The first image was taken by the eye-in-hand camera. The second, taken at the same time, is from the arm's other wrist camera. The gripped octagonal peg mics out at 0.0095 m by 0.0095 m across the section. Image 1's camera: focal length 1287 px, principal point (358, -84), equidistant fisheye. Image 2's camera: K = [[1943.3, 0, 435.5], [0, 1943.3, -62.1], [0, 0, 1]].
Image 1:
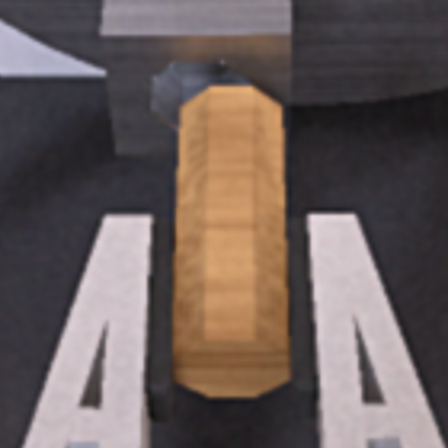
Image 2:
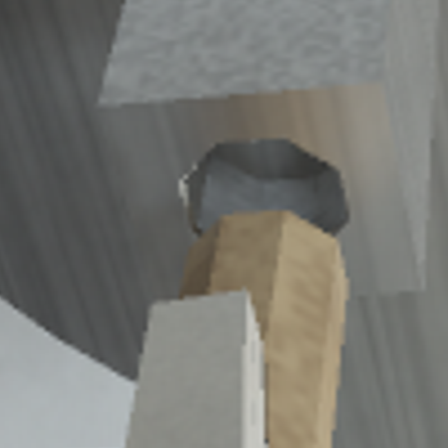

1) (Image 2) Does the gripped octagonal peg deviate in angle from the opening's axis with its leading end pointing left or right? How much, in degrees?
0.2° right
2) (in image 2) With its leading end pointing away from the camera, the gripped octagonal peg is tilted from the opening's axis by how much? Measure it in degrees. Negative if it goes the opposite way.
0.6
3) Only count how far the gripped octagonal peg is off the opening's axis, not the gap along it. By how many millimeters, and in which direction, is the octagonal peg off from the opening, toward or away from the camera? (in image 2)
3 mm away from the camera
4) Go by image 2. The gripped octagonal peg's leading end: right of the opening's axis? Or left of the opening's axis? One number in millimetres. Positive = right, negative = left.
1
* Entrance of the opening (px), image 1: (199, 98)
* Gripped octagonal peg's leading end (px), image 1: (231, 120)
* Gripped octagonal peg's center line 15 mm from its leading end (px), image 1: (231, 250)
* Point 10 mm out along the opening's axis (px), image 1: (198, 180)
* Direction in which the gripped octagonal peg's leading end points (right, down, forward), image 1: [-0.06, -0.65, 0.76]
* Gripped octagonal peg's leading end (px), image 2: (268, 268)
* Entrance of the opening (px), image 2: (265, 201)
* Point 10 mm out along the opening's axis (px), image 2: (246, 318)
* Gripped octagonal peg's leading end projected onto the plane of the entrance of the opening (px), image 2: (272, 237)
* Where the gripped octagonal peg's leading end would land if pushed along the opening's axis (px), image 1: (231, 98)
